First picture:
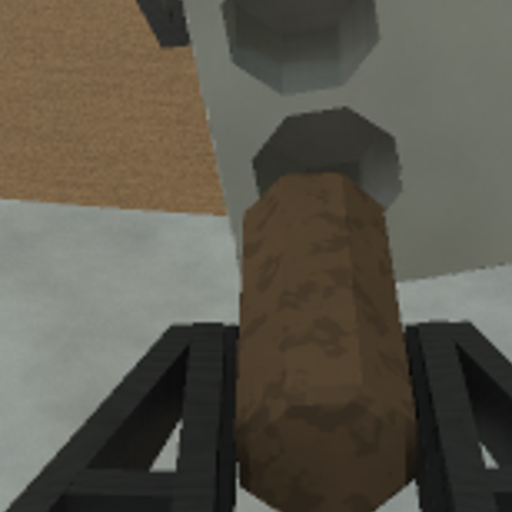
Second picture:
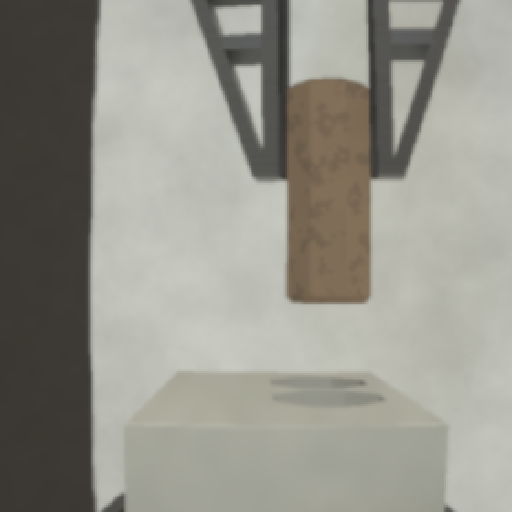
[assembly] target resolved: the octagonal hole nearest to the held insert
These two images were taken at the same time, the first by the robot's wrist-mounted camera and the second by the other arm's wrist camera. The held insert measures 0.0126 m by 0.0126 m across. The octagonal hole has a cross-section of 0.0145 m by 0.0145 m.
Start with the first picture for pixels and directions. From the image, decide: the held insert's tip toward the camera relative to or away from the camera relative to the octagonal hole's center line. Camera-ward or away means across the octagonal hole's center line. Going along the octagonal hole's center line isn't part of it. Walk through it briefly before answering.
The first picture: leading end at (314, 230), octagonal hole at (328, 175)
The second picture: leading end at (329, 302), octagonal hole at (317, 382)
Let g be the gap along the axis, d the offset away from the first picture's camera, and s the offset to the right in the first picture
s ≈ -1.7 mm
In the first picture it looks 4.9 mm out along the axis: 0.46 g + 0.89 d + 0.01 s = 4.9
In the second picture it looks 12.1 mm out along the axis: 0.99 g + 0.12 d = 12.1
Solving: g = 12.3 mm, d = -0.8 mm
=> toward
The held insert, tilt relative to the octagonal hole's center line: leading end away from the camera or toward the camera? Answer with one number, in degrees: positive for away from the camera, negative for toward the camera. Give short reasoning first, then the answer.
If it were straight, the held insert would be seen about 30° from end-on
It's seen about 30° from end-on
Its tail end leans 30 - 30 = 0°
=> 0
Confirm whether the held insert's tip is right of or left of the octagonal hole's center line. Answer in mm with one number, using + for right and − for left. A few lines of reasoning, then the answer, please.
Leading end at (314, 230), octagonal hole at (328, 175)
Gap along the axis ≈ 12.3 mm
Pushed straight in, it lands at (311, 169)
Its miss has a component of 16.7 px left
Scale that way ≈ 9.98 px/mm
Offset = 16.7 / 9.98 = 1.7 mm
=> -1.7
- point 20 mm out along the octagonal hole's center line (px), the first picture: (336, 280)
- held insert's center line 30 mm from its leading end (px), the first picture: (325, 433)
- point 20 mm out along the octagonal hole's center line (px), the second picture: (318, 252)
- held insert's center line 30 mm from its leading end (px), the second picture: (328, 109)
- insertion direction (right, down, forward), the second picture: [-0.01, 1.00, -0.05]
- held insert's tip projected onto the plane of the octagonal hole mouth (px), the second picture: (328, 383)
